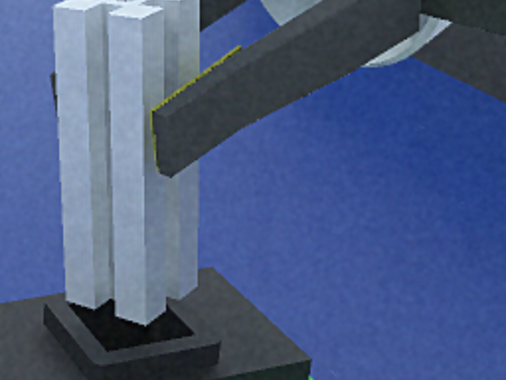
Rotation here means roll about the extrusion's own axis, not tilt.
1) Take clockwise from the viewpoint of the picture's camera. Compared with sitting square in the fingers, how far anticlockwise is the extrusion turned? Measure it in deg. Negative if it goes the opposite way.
8

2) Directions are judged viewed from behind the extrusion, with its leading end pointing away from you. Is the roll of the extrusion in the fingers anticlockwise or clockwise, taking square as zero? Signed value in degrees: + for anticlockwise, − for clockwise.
8

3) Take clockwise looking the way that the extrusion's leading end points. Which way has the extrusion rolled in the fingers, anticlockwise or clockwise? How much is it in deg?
Anticlockwise, 8°

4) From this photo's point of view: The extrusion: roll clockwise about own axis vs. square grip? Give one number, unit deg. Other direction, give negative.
-8

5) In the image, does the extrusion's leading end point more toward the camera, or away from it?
Away
